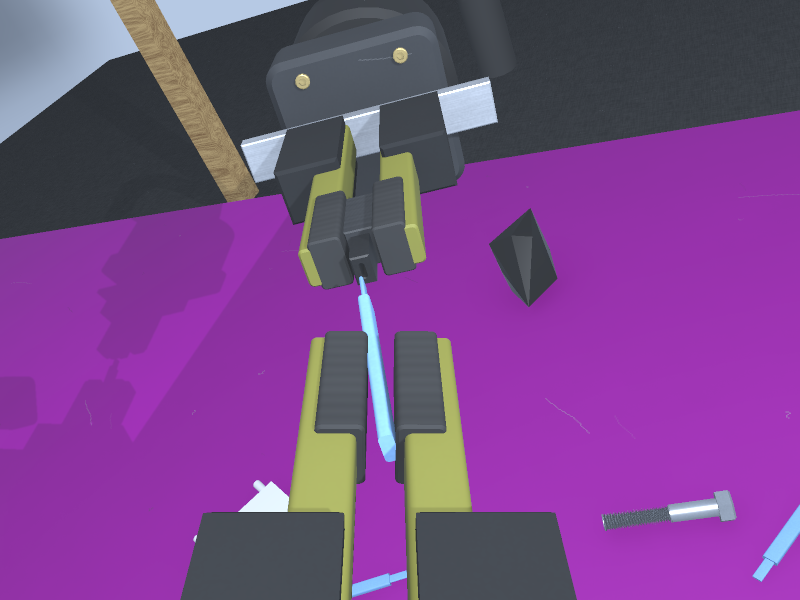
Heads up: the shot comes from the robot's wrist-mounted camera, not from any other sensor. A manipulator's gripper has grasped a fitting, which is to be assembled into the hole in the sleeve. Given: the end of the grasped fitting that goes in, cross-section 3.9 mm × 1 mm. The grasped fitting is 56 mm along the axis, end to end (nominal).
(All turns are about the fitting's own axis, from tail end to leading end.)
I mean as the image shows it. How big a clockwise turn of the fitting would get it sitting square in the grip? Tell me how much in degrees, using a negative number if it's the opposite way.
16
